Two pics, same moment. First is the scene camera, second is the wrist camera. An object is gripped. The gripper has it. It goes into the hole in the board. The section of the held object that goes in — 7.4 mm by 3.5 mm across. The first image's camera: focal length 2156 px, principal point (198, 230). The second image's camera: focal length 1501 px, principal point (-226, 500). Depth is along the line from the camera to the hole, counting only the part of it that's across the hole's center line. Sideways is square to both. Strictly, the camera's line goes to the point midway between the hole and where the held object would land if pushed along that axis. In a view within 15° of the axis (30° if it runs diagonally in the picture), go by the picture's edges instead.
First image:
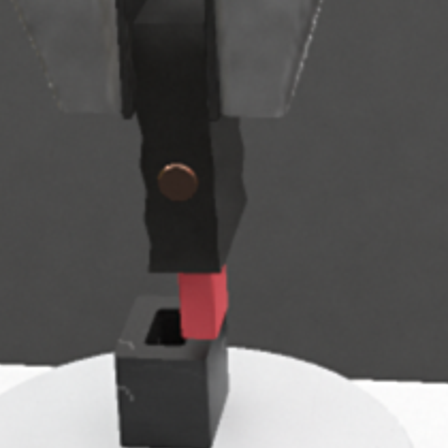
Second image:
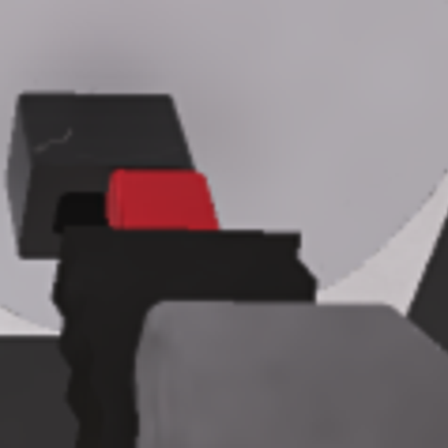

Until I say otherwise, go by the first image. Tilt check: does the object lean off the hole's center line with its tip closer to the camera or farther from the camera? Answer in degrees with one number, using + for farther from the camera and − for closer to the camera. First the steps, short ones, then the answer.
If it were straight, the object would be seen about 62° from end-on
It's seen about 63° from end-on
Its back end leans 63 - 62 = 1° farther from the camera, so its tip points closer to the camera
Answer: -1

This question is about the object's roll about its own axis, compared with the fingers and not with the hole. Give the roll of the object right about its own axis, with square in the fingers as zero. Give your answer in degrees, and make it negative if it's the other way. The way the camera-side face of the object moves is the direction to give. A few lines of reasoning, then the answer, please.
Across its tip, its midline runs from (188, 322) to (222, 322)
Square in the fingers, that would run from (188, 322) to (222, 322)
So it's rolled about 0°
Answer: 0

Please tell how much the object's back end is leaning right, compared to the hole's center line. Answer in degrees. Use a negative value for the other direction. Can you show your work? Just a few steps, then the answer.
Tip at (205, 322)
30 mm back along its center line: (186, 41)
If it were straight, that would be at (191, 43)
The difference has a component of 5.3 px left
At about 10.53 px/mm, that's 5.3 / 10.53 = 0.5 mm
Its back end leans asin(0.5 / 30) = 1° that way, so its tip points right
Answer: -1

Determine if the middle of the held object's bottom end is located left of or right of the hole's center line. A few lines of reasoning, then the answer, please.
Tip at (205, 322), hole at (170, 326)
Gap along the axis ≈ 2.3 mm
Pushed straight in, it lands at (206, 342)
Its miss has a component of 34.7 px right
Scale that way ≈ 9.8 px/mm
Offset = 34.7 / 9.8 = 3.5 mm
Answer: Right

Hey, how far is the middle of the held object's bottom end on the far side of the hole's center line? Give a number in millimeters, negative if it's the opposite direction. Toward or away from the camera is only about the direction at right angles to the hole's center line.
-3.7

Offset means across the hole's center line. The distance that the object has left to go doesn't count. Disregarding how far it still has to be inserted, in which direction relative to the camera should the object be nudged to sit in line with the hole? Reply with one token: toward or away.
away
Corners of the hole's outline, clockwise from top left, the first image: (157, 307), (197, 309), (184, 346), (142, 345)
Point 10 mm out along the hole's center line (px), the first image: (165, 239)
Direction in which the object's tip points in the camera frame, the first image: [0.06, 0.91, 0.41]
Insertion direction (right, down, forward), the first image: [0.04, 0.90, 0.43]
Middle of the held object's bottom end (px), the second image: (154, 188)
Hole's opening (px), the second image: (104, 214)
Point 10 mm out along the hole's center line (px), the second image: (122, 291)
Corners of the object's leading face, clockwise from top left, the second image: (111, 169), (206, 171), (196, 207), (104, 205)
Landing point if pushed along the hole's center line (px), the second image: (150, 172)

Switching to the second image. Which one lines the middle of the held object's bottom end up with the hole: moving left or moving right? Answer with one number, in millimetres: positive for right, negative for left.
-4.3

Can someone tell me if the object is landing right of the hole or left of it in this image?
It's landing right of it.
